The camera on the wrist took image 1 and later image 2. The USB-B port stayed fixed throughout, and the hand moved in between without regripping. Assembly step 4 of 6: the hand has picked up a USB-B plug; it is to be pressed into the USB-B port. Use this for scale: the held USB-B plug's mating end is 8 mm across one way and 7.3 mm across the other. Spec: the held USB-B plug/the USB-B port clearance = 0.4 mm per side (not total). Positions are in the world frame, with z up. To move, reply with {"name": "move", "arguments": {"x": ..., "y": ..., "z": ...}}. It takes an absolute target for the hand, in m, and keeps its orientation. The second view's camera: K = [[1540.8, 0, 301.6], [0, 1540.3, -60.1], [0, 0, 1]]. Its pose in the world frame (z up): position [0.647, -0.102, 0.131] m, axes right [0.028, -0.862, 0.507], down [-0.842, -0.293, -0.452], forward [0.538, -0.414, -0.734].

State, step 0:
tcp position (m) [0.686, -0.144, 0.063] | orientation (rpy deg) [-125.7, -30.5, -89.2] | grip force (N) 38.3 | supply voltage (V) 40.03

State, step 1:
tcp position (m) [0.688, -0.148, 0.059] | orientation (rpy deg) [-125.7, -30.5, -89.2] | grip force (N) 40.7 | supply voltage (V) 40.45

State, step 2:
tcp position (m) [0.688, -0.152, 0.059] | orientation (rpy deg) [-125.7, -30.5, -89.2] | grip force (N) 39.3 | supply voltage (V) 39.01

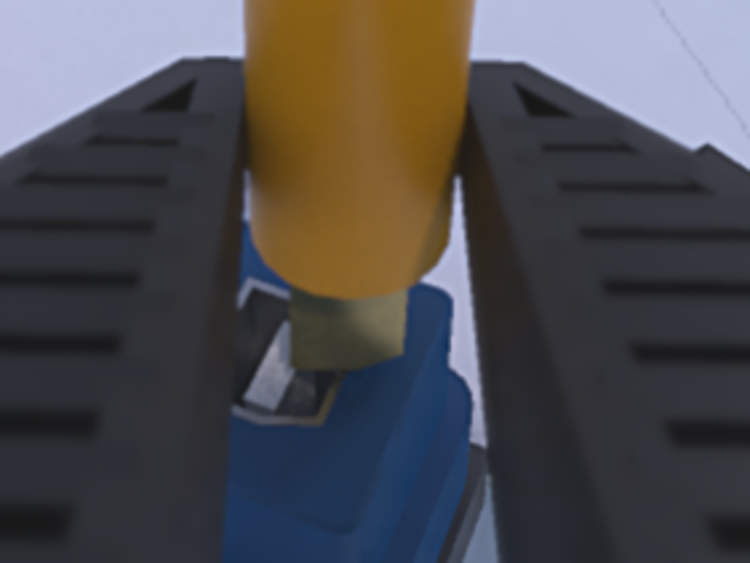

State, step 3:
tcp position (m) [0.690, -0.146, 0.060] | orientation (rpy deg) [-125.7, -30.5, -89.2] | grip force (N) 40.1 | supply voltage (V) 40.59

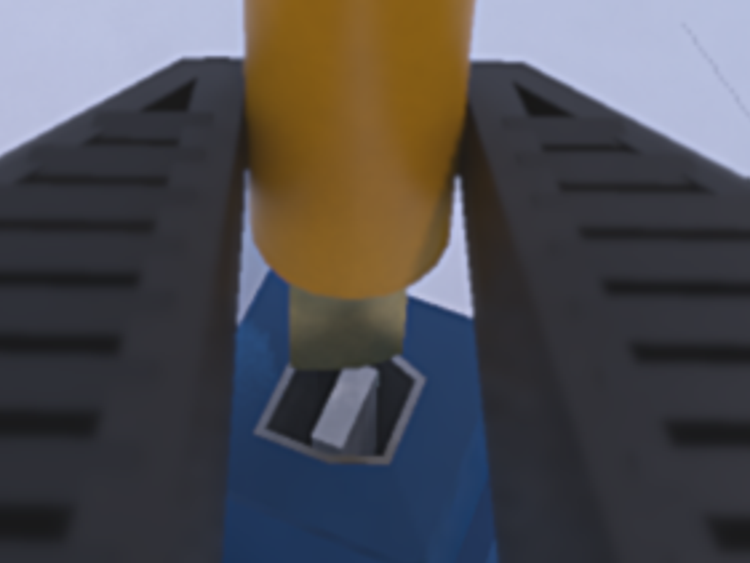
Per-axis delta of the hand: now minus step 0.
[0.004, -0.002, -0.003]
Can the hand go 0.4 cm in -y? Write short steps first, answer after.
Now at [0.690, -0.146, 0.060]
Move by [0.000, -0.004, 0.000]
x: 0.690 + 0.000 = 0.690
y: -0.146 - 0.004 = -0.150
z: 0.060 + 0.000 = 0.060
Answer: {"name": "move", "arguments": {"x": 0.690, "y": -0.150, "z": 0.060}}
